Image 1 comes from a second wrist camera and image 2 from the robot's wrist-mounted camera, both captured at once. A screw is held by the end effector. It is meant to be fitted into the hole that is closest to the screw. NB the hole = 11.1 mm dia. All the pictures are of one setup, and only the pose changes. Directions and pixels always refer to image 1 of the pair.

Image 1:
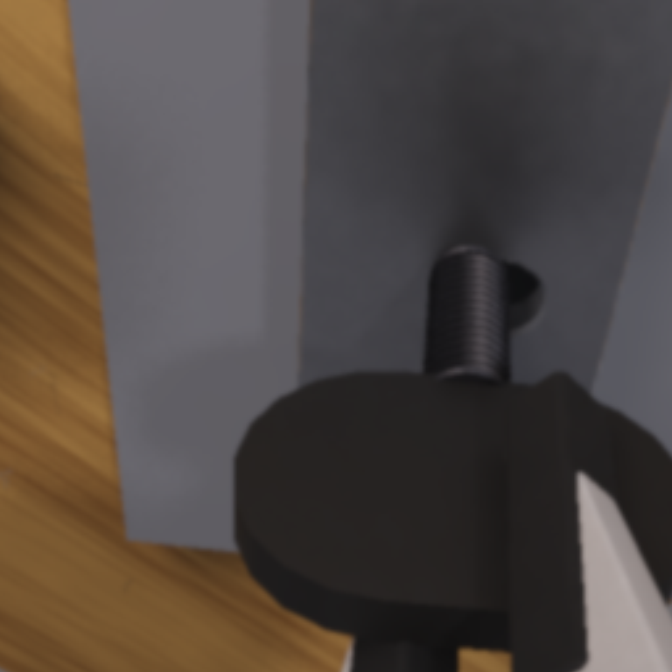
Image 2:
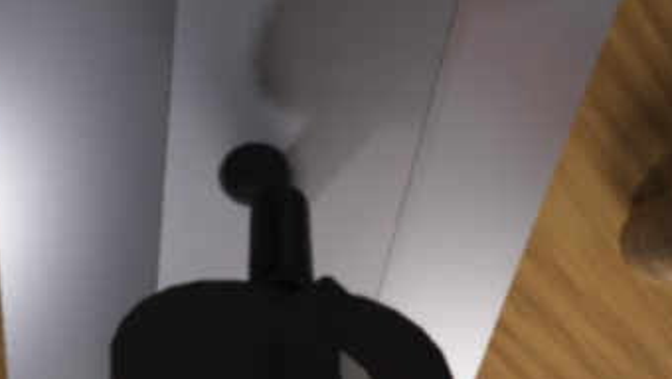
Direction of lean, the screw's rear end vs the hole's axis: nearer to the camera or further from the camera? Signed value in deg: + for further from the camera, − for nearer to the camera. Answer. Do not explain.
-1.5
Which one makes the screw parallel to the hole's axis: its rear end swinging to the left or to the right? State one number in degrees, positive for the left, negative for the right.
1.6
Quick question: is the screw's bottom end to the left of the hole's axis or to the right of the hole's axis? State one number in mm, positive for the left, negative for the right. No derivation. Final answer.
4.0
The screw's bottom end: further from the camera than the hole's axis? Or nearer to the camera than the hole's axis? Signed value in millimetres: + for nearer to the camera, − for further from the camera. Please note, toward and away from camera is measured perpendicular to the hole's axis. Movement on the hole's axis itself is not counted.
4.7
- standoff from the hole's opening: 2.0 mm

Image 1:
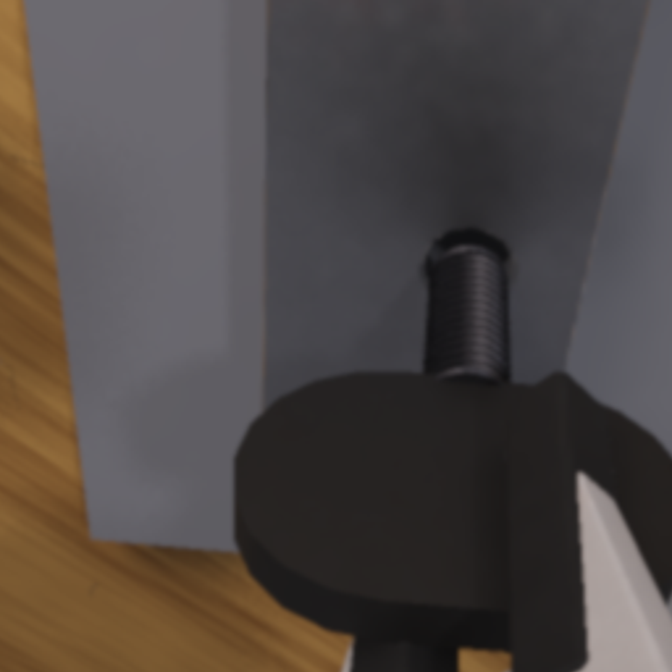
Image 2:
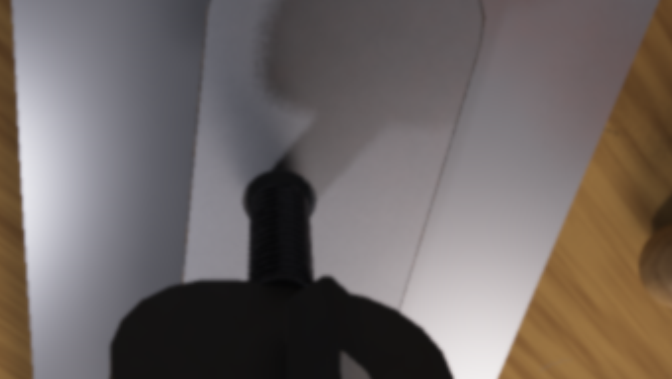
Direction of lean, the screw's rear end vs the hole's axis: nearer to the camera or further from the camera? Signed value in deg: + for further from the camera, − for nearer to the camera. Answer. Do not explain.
0.0
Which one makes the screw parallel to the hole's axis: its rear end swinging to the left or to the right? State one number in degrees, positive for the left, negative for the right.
0.0
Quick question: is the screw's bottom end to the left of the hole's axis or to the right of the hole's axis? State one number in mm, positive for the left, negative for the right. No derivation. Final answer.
0.0
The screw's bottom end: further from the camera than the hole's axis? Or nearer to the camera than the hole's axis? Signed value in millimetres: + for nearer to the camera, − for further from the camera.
0.0
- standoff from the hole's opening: 1.7 mm

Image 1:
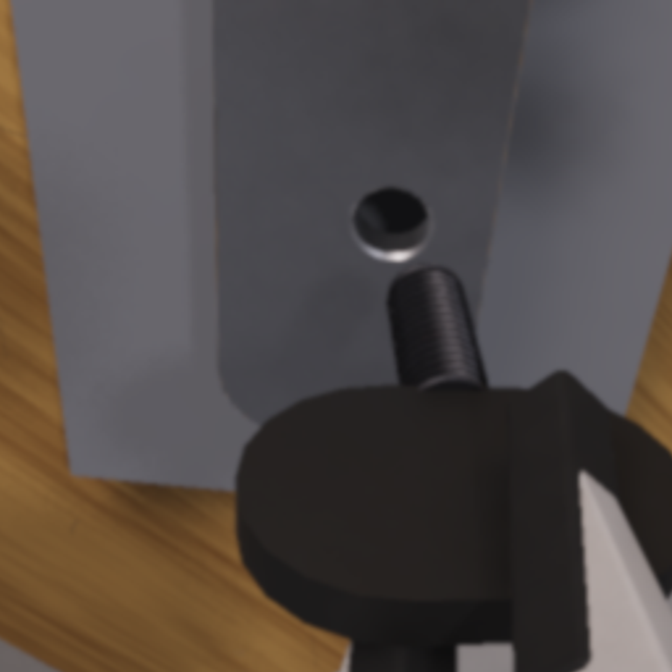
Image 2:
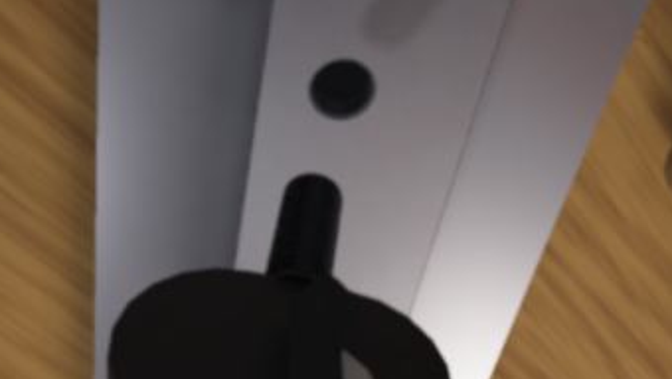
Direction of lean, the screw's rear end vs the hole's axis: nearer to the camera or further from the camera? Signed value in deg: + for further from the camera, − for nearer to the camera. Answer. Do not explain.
-4.2
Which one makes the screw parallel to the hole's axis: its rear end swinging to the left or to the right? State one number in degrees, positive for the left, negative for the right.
8.0
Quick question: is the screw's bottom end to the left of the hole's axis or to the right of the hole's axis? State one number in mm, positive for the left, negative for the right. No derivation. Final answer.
-5.4
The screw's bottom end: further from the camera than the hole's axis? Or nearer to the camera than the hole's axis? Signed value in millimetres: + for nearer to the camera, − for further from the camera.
6.3
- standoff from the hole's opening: 26.1 mm

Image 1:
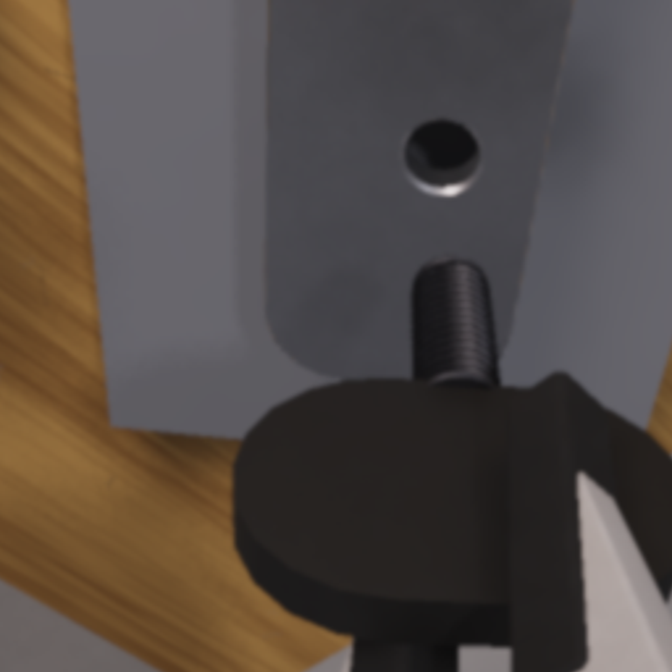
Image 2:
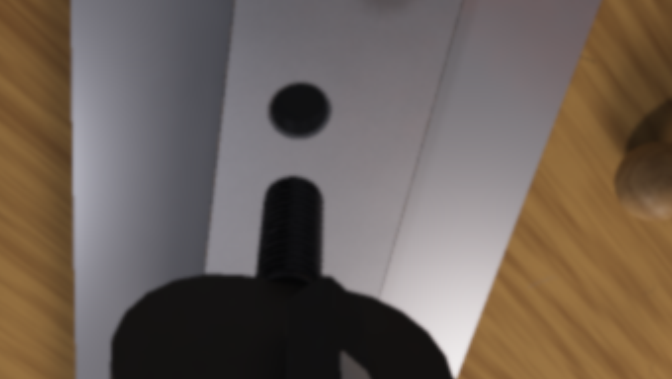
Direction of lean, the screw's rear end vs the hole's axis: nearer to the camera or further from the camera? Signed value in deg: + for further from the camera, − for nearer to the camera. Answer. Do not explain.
-2.3
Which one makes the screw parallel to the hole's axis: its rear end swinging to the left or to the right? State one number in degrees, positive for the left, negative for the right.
3.1
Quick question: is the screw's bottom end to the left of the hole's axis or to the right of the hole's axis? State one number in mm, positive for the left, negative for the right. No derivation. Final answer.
-1.9
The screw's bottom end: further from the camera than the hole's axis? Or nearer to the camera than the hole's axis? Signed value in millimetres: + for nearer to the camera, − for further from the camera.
-0.9
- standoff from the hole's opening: 31.9 mm

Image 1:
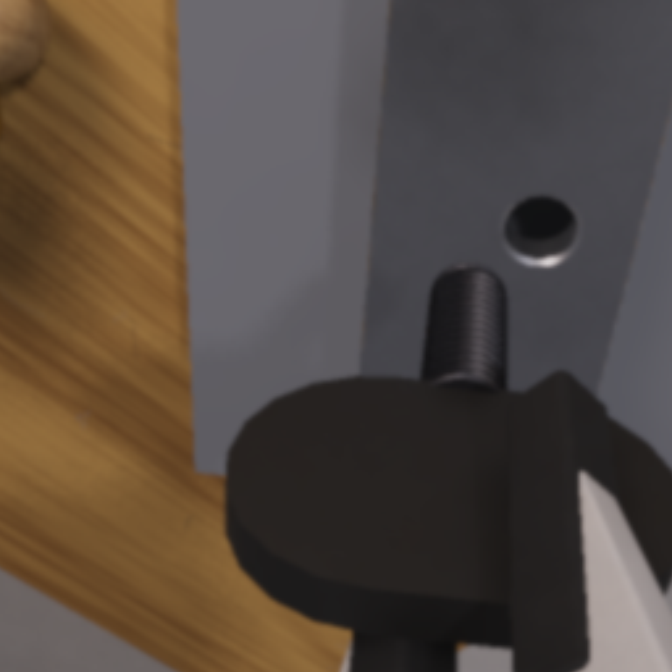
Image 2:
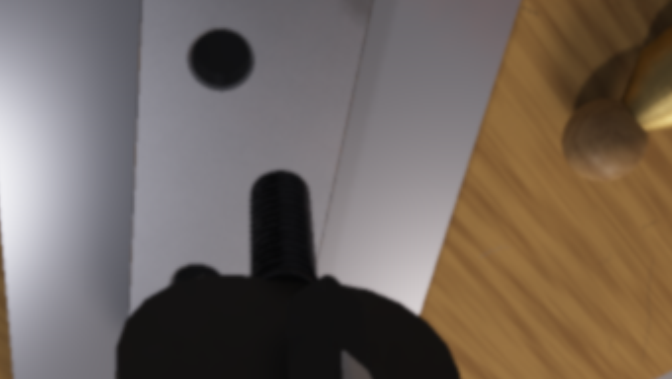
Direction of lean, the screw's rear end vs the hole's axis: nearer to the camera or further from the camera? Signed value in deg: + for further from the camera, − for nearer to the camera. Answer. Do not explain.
-4.0
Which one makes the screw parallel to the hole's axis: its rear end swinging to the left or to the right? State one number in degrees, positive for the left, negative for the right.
-0.6
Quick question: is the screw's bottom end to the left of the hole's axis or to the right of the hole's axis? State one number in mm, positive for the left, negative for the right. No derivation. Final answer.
9.9
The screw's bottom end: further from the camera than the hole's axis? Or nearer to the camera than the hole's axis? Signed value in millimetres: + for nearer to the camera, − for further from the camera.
9.5
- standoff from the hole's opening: 29.9 mm

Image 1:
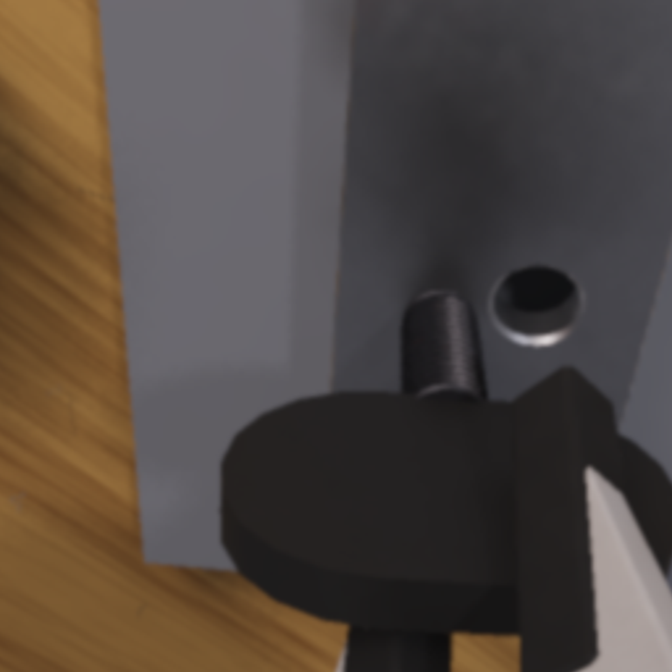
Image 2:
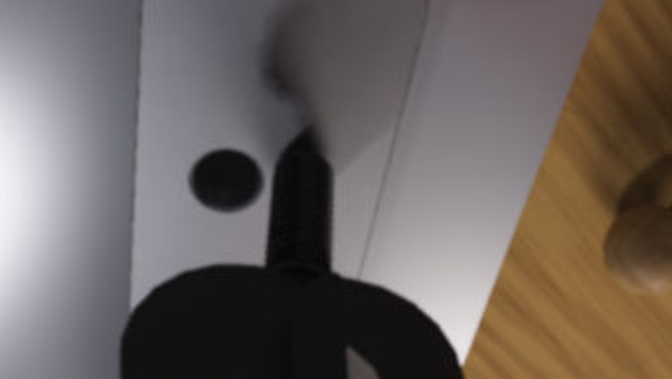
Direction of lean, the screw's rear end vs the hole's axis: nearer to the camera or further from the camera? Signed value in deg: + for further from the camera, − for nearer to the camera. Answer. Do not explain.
-9.2
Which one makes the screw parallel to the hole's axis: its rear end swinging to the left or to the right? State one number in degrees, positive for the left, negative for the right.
3.8
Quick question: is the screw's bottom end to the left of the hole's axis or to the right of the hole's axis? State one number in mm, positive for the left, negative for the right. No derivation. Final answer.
12.3
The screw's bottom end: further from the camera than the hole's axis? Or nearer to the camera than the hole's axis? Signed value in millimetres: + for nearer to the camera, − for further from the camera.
-2.0
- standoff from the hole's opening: 0.9 mm
